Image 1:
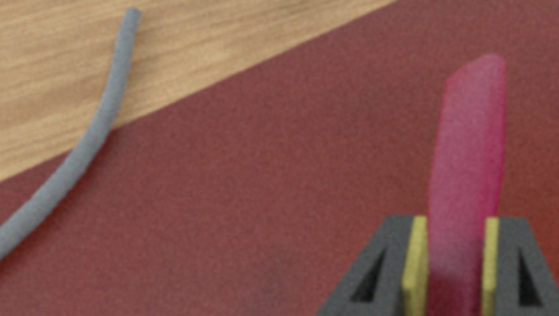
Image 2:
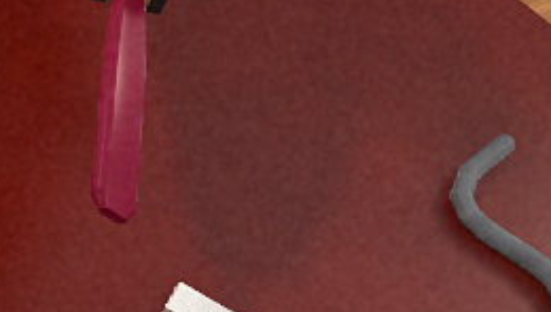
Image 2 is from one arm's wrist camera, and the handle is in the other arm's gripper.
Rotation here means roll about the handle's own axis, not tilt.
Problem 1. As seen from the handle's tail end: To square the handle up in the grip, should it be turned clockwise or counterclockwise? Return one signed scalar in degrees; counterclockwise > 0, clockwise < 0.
-31
